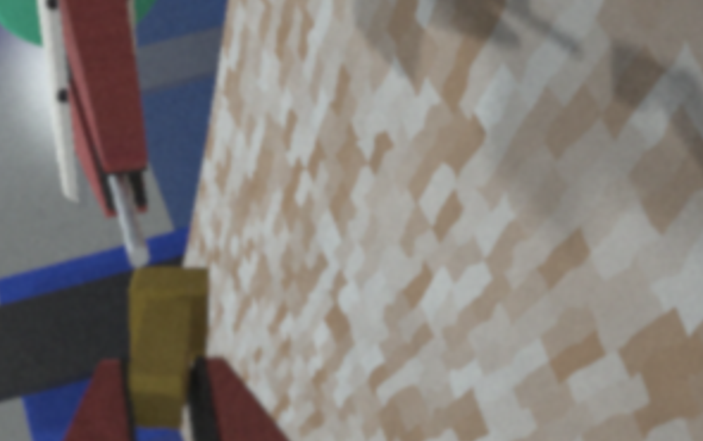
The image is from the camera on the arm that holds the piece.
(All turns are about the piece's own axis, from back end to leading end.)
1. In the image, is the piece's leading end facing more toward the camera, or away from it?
Away
